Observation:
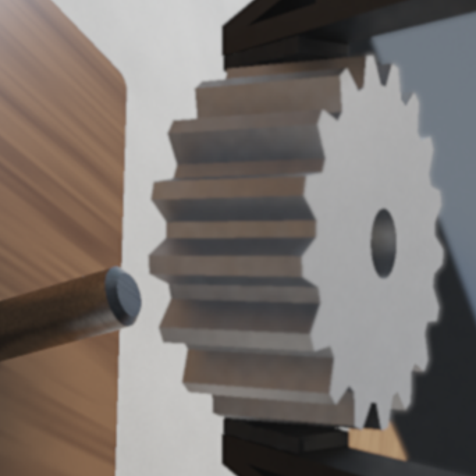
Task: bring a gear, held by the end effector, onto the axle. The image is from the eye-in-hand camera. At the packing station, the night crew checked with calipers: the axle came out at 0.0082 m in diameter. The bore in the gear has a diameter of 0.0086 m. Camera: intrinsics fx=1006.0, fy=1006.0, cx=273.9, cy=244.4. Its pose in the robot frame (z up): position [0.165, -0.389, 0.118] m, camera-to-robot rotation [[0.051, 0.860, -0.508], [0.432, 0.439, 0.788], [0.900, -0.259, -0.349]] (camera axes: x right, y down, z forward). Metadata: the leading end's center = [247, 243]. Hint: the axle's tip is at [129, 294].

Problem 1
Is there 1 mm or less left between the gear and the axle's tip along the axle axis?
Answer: no
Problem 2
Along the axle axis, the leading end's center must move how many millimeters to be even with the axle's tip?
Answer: 16.6 mm
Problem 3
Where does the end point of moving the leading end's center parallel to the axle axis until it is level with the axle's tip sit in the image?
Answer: [138, 275]
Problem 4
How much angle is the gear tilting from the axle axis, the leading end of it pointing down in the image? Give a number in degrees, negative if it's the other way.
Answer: -14
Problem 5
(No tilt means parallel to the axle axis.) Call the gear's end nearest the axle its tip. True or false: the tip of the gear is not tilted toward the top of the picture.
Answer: False
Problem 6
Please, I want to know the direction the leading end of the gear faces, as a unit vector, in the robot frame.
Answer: [-0.28, -0.01, -0.96]
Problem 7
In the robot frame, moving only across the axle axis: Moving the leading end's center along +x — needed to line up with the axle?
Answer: yes
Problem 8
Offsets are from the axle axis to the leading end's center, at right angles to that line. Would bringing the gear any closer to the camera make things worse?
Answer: No
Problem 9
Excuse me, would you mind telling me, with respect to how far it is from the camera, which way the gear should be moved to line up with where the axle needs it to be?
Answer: Nearer the camera
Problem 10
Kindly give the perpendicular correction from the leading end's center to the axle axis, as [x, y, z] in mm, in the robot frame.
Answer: [3.8, -2.1, 0.0]
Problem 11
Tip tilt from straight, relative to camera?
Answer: 8° away from the camera.
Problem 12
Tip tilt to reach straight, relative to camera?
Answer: 8° toward the camera.
